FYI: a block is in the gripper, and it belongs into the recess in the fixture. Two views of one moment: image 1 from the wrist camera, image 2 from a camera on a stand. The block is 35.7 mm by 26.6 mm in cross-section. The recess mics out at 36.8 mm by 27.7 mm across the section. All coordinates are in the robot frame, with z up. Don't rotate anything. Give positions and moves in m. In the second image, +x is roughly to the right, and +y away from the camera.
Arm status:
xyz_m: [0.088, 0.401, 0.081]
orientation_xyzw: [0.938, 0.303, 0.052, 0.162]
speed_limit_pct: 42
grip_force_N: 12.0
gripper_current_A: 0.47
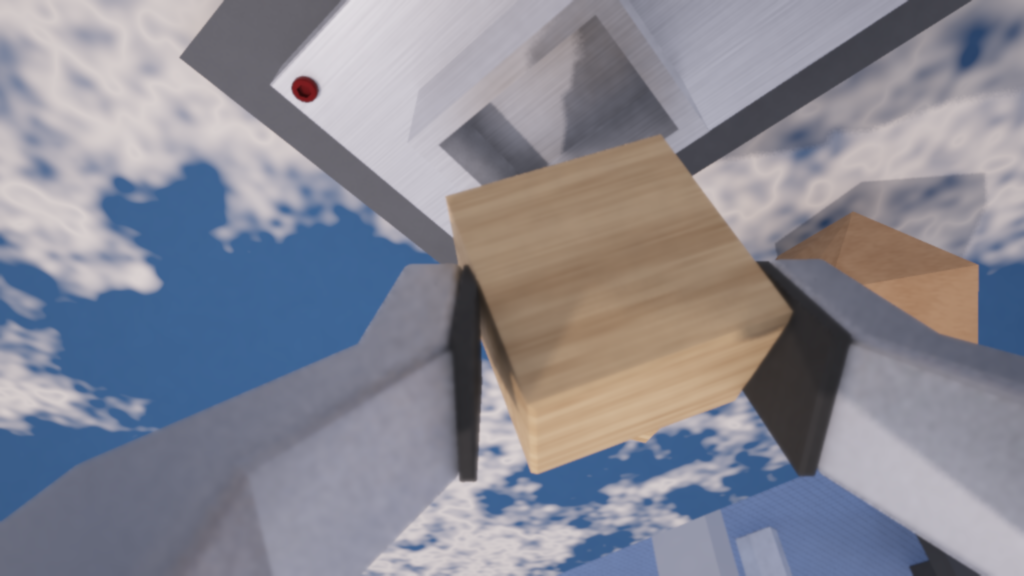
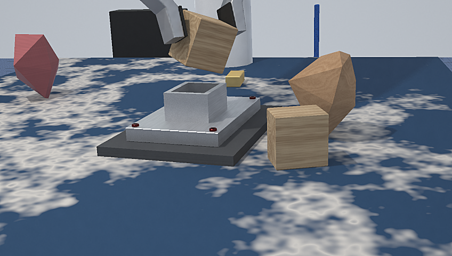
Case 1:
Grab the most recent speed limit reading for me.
42%

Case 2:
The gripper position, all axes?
[0.088, 0.401, 0.081]
